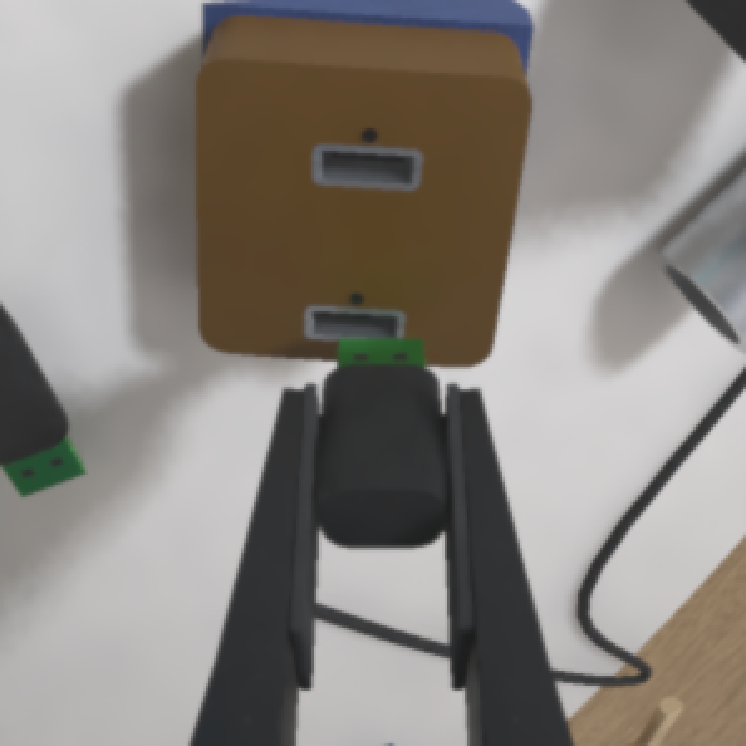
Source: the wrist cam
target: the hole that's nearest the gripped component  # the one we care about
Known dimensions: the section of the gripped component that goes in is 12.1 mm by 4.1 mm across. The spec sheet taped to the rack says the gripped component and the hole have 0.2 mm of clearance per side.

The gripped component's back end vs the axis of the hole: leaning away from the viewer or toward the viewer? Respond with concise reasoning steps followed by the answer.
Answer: Leading end at (380, 349)
30 mm back along its center line: (382, 475)
If it were straight, that would be at (380, 506)
The difference has a component of 27.8 px toward the viewer
At about 5.31 px/mm, that's 27.8 / 5.31 = 5.2 mm
Its back end leans asin(5.2 / 30) = 10° that way, so its leading end points away from the viewer
Final answer: Toward

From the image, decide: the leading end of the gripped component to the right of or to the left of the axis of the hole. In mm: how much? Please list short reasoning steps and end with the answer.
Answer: Leading end at (380, 349), hole at (354, 325)
Gap along the axis ≈ 4.1 mm
Pushed straight in, it lands at (380, 331)
Its miss has a component of 26.1 px to the right
Scale that way ≈ 6.89 px/mm
Offset = 26.1 / 6.89 = 3.8 mm
Final answer: 3.8 mm right

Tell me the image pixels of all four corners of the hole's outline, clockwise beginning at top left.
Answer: (312, 310), (398, 315), (396, 338), (311, 333)

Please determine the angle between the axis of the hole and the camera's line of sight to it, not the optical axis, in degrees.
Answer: 40
